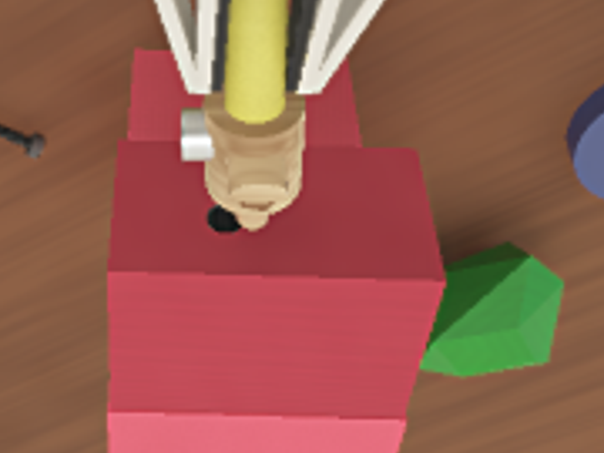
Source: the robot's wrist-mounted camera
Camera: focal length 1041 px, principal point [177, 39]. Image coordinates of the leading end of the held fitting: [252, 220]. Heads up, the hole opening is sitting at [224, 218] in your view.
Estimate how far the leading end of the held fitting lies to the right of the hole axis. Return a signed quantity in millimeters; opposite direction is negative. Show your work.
Tip at [252, 220], hole at [224, 218]
Gap along the axis ≈ 2.4 mm
Pushed straight in, it lands at [250, 231]
Its miss has a component of 27.2 px to the right
Scale that way ≈ 7.21 px/mm
Offset = 27.2 / 7.21 = 3.8 mm
Final answer: 3.8
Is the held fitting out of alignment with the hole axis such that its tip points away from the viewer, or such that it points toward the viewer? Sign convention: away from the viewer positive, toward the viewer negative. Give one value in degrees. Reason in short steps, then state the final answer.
If it were straight, the held fitting would be seen about 40° from end-on
It's seen about 40° from end-on
Its tail end leans 40 - 40 = 0°
Final answer: 0
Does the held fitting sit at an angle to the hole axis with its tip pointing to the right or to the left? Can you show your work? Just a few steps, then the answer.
Tip at [252, 220]
30 mm back along its center line: [255, 54]
If it were straight, that would be at [270, 54]
The difference has a component of 15.3 px to the left
At about 8.49 px/mm, that's 15.3 / 8.49 = 1.8 mm
Its tail end leans asin(1.8 / 30) = 3° that way, so its tip points to the right
Final answer: right
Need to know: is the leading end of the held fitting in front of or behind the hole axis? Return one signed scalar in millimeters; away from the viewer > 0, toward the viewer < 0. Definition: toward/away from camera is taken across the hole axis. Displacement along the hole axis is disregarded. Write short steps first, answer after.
Tip at [252, 220], hole at [224, 218]
Gap along the axis ≈ 2.4 mm
Pushed straight in, it lands at [250, 231]
Its miss has a component of 9.7 px toward the viewer
Scale that way ≈ 5.59 px/mm
Offset = 9.7 / 5.59 = 1.7 mm
Final answer: -1.7
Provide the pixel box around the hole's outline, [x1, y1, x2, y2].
[207, 205, 242, 232]
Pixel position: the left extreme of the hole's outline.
[207, 216]
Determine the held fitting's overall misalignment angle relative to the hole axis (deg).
3
